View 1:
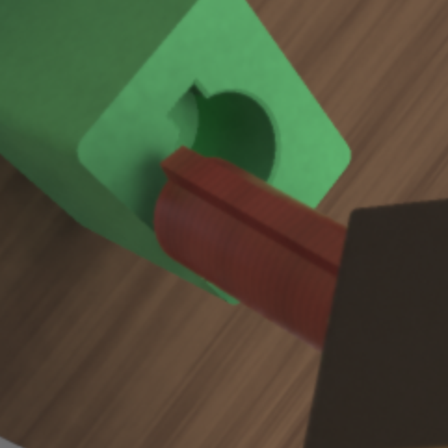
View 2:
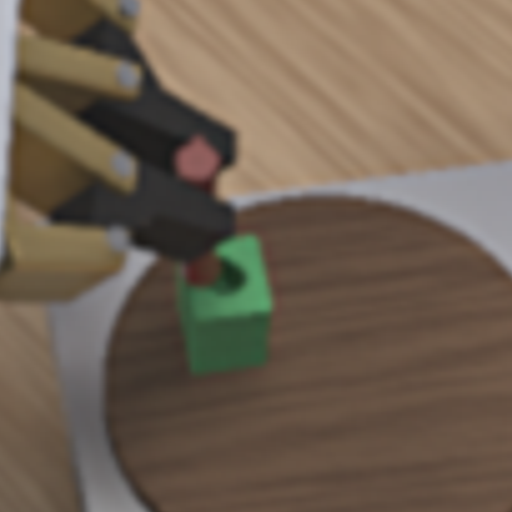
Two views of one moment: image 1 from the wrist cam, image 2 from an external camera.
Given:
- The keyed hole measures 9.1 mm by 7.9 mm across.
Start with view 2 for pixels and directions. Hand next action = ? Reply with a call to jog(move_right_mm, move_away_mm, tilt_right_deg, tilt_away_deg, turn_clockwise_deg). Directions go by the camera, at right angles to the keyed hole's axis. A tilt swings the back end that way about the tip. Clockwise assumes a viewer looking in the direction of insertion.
jog(4.7, 0.3, 2, 5, -12)
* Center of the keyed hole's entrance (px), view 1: [230, 154]
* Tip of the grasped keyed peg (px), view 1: [202, 212]
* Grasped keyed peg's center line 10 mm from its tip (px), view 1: [308, 274]
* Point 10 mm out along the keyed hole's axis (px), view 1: [332, 197]
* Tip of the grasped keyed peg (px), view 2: [200, 271]
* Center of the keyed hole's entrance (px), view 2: [225, 277]
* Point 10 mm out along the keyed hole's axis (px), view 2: [226, 246]
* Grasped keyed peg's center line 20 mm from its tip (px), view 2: [199, 215]
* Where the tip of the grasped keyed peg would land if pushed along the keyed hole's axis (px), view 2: [200, 277]
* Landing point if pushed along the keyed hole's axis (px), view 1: [181, 202]
